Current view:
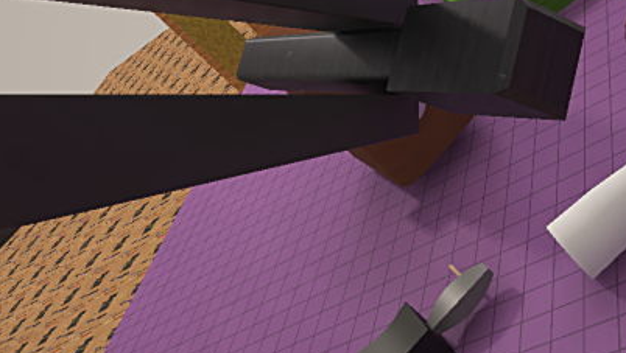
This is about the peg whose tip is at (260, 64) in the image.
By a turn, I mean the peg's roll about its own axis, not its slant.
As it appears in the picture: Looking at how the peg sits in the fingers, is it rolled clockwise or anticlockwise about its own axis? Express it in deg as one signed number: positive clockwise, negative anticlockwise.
16

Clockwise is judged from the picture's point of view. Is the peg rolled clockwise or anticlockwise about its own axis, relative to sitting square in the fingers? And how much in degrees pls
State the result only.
16° clockwise

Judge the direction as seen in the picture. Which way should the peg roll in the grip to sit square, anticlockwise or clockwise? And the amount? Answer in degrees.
16° anticlockwise
